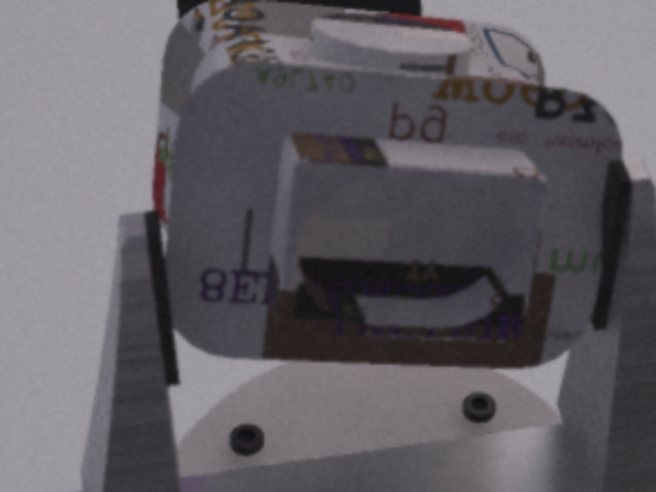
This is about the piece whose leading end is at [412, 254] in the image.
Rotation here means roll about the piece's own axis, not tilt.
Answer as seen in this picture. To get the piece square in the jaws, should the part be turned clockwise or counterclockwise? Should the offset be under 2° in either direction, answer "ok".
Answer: counterclockwise

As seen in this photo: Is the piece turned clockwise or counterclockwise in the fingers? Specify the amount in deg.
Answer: 11° clockwise
